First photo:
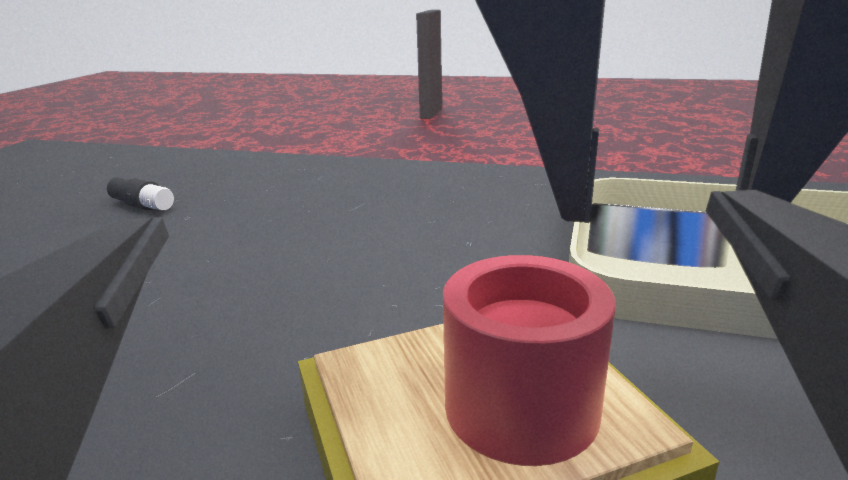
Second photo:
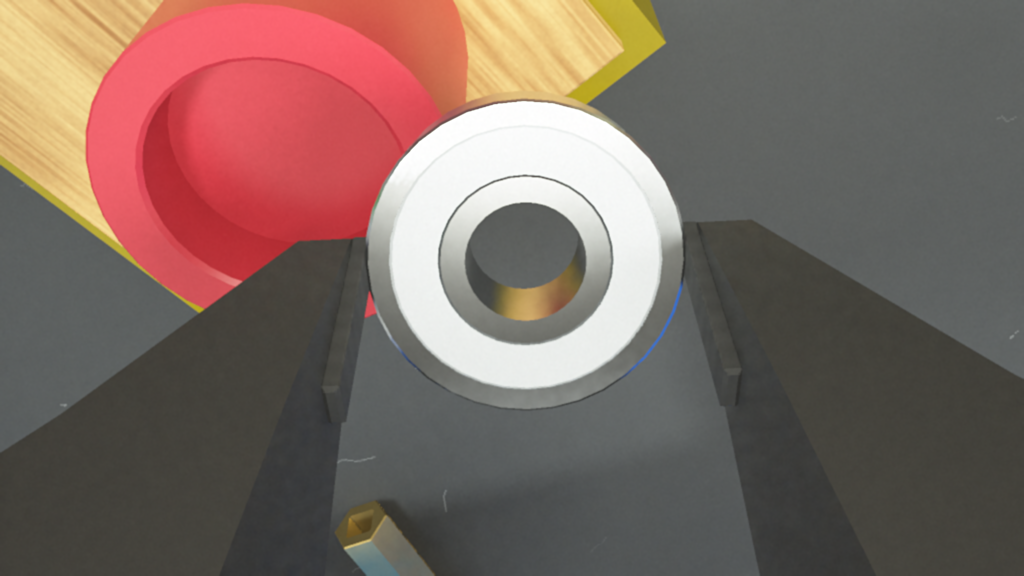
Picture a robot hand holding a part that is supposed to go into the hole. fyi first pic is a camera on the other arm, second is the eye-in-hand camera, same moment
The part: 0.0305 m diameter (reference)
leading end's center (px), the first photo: (653, 257)
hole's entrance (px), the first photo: (527, 292)
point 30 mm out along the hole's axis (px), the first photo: (532, 182)
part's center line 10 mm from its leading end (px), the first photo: (658, 215)
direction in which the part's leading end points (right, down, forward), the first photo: [-0.08, 0.99, 0.09]
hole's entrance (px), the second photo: (275, 186)
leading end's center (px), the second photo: (523, 236)
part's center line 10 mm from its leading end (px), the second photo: (525, 258)
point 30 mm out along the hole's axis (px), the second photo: (217, 348)
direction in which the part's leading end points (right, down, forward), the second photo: [0.00, -0.26, 0.96]
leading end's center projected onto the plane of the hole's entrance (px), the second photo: (520, 173)
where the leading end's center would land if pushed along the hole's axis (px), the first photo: (646, 306)

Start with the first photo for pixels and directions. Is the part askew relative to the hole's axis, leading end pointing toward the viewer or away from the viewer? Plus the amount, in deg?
toward, 21°

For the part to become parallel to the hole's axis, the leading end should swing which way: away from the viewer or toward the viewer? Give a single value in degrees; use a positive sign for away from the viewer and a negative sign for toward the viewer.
+21

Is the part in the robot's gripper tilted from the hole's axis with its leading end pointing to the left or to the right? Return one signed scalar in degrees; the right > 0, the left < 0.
0

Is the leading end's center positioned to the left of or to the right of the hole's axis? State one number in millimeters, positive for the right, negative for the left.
+29.1

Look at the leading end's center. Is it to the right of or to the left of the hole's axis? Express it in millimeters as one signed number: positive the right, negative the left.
+29.1

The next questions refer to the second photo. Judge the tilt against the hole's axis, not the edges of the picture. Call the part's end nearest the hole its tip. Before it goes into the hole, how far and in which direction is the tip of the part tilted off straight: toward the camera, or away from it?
20° away from the camera

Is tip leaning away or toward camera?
away

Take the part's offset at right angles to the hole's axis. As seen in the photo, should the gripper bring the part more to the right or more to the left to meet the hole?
It should bring it more to the left.
